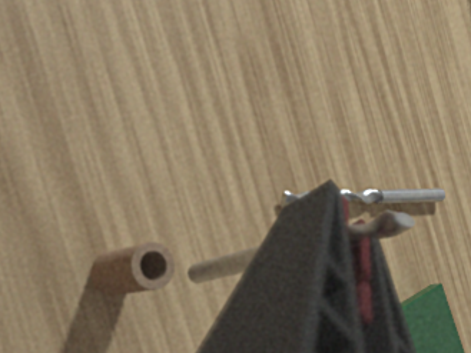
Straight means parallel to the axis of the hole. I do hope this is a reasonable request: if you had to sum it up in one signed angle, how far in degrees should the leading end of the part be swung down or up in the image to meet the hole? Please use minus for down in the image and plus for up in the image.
+3°

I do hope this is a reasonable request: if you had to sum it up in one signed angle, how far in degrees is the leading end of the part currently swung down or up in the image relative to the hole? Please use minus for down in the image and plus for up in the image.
-3°

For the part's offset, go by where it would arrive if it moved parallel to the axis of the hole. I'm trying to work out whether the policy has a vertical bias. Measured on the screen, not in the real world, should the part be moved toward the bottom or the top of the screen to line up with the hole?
Top

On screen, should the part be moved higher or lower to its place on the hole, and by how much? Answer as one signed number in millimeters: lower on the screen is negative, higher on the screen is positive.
+2.6 mm

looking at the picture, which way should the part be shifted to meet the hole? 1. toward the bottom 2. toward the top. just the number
2

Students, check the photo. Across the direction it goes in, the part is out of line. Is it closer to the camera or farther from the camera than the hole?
Farther
